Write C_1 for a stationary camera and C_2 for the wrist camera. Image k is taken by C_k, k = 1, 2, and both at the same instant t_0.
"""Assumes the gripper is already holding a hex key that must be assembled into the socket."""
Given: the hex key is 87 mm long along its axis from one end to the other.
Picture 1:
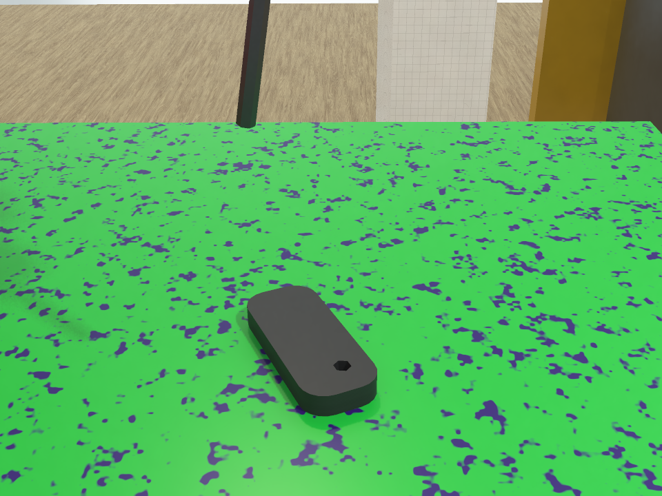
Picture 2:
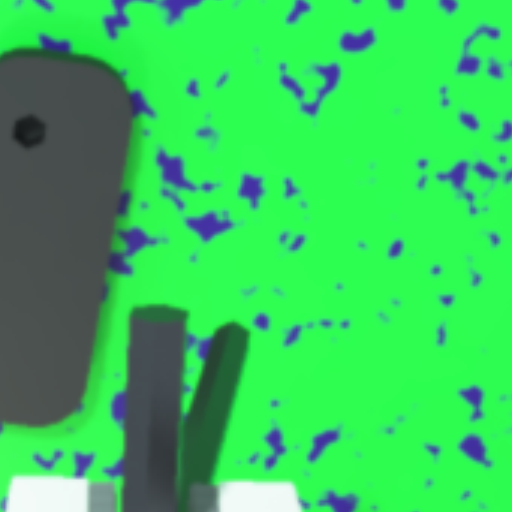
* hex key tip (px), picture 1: [245, 125]
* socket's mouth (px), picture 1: [342, 365]
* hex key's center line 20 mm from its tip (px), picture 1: [254, 51]
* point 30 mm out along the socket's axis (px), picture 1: [342, 289]
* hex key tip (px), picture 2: [232, 338]
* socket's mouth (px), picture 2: [29, 131]
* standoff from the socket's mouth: 89.0 mm
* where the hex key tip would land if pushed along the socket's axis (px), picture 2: [191, 159]
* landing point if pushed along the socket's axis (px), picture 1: [262, 387]
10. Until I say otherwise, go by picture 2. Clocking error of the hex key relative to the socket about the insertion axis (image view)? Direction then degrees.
CCW 7 deg
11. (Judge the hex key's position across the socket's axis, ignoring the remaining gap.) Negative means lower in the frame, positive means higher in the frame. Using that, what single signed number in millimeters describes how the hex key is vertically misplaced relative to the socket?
-4.6 mm
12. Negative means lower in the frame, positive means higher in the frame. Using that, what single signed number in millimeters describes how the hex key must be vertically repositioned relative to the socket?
+4.6 mm
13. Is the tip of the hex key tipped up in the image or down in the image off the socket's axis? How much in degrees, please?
2° down
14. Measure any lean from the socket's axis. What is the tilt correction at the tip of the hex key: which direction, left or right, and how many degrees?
Left, 10°
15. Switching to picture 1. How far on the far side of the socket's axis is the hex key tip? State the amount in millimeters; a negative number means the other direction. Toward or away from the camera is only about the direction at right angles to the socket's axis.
-9.9
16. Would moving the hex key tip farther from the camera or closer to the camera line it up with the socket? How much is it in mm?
9.9 mm farther
